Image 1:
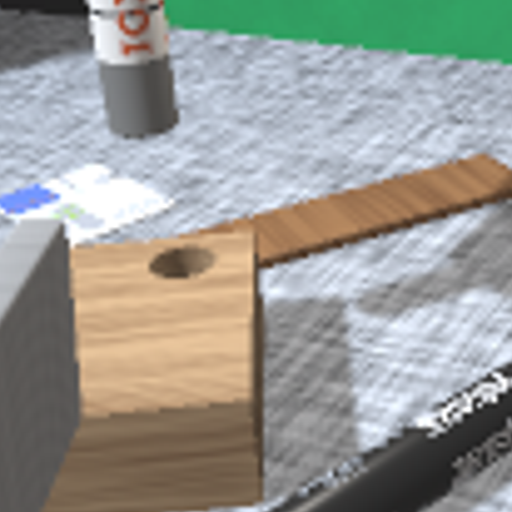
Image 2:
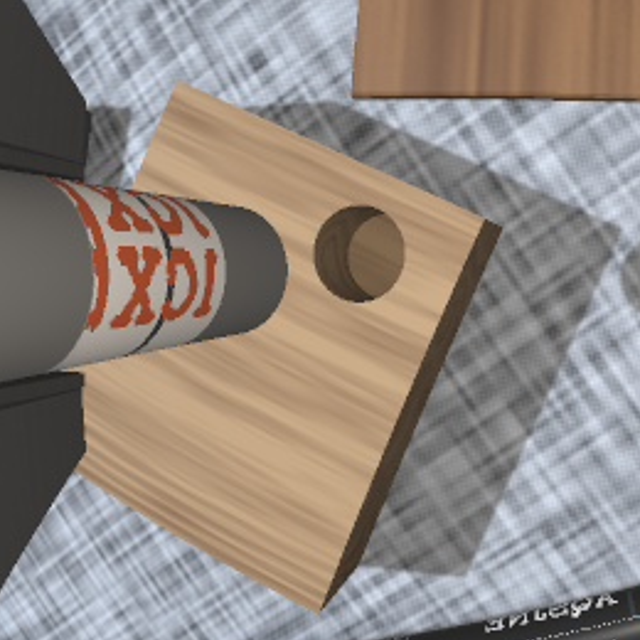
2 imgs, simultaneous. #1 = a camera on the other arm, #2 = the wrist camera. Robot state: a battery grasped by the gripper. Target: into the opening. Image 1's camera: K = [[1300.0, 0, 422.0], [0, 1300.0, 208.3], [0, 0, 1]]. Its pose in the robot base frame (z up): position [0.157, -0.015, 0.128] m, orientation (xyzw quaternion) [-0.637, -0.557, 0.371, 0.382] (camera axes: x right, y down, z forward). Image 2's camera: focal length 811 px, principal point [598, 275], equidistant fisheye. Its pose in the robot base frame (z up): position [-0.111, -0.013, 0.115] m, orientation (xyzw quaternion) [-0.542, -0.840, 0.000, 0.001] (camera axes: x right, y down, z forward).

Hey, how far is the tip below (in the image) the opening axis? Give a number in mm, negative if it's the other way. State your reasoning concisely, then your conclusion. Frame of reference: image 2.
Tip at [231, 270], opening at [358, 253]
Gap along the axis ≈ 34.3 mm
Pushed straight in, it lands at [328, 271]
Its miss has a component of 19.6 px down in the image
Scale that way ≈ 6.63 px/mm
Offset = 19.6 / 6.63 = 3.0 mm
=> 3.0
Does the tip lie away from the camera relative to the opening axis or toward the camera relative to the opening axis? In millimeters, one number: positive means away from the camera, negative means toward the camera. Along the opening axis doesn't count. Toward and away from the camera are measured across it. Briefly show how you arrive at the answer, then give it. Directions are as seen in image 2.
Image 2: tip at [231, 270], opening at [358, 253]
Image 1: tip at [144, 126], opening at [182, 262]
Let g be the gap along the axis, d the offset away from image 2's camera, and s the offset downward in image 2
s ≈ 3.0 mm
In image 2 it looks 14.3 mm out along the axis: 0.29 g + 0.96 d - 0.04 s = 14.3
In image 1 it looks 28.8 mm out along the axis: 0.89 g - 0.11 d - 0.44 s = 28.8
Solving: g = 34.4 mm, d = 4.6 mm
=> 4.6
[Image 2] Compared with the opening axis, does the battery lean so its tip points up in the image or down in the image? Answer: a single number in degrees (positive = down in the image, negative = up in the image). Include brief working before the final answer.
Tip at [231, 270]
30 mm back along its center line: [73, 273]
If it were straight, that would be at [73, 267]
The difference has a component of 5.9 px down in the image
At about 12.88 px/mm, that's 5.9 / 12.88 = 0.5 mm
Its tail end leans asin(0.5 / 30) = 1° that way, so its tip points up in the image
=> -1
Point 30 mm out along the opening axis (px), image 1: [164, 136]
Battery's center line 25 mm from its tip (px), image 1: [126, 8]
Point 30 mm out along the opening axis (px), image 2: [284, 246]
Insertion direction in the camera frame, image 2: [0.00, 0.00, 1.00]
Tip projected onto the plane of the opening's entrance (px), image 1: [166, 273]
